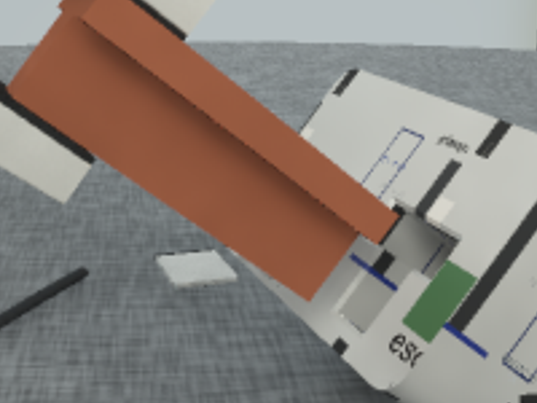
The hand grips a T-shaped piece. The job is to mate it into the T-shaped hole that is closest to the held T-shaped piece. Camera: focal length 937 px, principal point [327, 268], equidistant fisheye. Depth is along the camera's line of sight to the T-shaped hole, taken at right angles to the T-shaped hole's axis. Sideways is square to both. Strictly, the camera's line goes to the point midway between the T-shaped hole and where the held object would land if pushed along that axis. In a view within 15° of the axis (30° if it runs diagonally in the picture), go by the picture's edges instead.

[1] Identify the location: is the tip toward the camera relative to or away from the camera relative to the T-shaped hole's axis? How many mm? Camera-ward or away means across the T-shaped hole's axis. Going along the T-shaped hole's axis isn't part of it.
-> away, 1.2 mm
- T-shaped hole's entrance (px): [385, 270]
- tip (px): [334, 245]
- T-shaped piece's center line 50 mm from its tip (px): [149, 108]
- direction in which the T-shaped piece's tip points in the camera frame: [0.68, 0.49, 0.55]
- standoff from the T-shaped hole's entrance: 13.4 mm
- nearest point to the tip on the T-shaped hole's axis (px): [344, 238]
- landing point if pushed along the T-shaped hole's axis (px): [376, 277]
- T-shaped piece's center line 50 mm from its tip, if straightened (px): [149, 108]
